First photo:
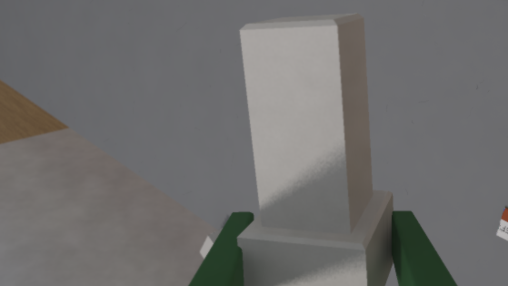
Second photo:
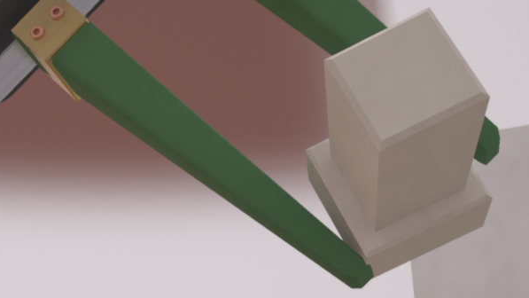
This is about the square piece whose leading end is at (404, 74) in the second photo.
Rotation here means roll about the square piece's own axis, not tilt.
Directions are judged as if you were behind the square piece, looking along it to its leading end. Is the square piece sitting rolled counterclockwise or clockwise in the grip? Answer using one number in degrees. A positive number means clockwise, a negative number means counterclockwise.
-18.9

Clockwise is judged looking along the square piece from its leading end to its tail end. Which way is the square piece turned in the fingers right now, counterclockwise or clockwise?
Clockwise
